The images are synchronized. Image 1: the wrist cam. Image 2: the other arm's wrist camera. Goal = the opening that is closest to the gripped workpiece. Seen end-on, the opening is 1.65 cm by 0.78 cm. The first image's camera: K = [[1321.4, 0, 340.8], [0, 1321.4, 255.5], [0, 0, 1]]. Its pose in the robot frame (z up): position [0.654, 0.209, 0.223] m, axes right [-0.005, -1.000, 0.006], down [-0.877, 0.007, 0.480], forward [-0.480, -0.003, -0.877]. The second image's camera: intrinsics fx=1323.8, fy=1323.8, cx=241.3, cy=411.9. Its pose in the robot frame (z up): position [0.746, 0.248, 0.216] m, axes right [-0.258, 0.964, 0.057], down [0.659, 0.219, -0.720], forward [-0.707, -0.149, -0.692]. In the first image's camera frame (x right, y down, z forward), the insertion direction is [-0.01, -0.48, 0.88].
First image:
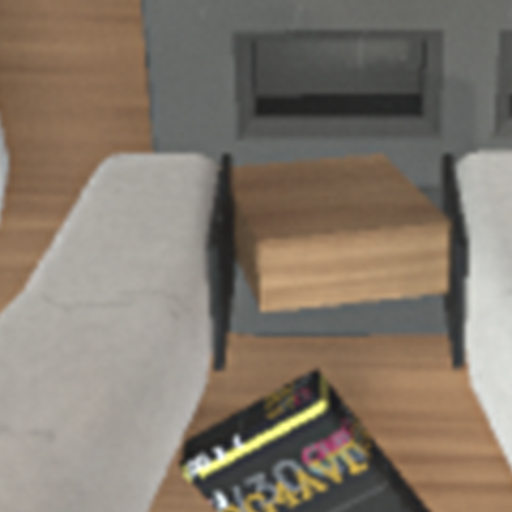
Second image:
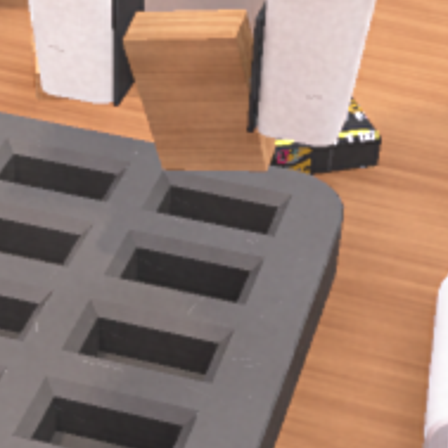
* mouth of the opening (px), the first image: [338, 85]
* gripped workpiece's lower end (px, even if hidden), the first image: [301, 189]
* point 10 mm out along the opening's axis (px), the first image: [339, 127]
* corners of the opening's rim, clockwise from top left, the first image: [249, 47], [427, 46], [425, 123], [253, 124]
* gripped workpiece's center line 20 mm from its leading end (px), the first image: [356, 266]
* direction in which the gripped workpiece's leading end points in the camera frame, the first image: [-0.22, -0.32, 0.92]
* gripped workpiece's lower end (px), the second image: [220, 159]
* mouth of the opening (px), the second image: [185, 266]
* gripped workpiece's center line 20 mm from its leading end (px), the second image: [184, 26]
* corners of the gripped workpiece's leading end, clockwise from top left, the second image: [177, 147], [273, 148], [264, 171], [167, 170]
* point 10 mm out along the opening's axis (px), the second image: [187, 205]
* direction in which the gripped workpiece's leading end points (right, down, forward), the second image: [0.20, 0.63, 0.75]
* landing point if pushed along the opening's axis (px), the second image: [215, 257]
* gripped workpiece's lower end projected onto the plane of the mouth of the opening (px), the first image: [304, 117]
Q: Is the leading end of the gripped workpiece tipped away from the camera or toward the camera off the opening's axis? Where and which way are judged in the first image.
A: away
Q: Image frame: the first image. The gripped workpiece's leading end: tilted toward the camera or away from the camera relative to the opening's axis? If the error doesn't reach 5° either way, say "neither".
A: away
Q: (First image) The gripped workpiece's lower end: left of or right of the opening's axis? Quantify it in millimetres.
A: left, 3.2 mm
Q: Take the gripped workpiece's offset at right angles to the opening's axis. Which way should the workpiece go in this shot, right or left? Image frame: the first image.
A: It should go right.
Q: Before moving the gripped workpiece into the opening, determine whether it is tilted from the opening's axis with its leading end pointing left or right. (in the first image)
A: left
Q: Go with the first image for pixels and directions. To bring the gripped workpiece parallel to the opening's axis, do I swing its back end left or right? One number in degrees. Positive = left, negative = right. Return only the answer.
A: +12
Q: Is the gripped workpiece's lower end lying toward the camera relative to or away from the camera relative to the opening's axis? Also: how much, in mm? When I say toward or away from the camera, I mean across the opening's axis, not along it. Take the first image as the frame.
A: away, 3.3 mm
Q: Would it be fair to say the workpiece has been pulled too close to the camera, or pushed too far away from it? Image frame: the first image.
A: pushed
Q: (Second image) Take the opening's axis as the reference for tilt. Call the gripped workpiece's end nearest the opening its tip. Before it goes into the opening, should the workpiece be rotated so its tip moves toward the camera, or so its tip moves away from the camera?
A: It should be rotated so its tip moves toward the camera.
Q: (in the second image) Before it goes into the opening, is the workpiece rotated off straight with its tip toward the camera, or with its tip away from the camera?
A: It's rotated with its tip away from the camera.
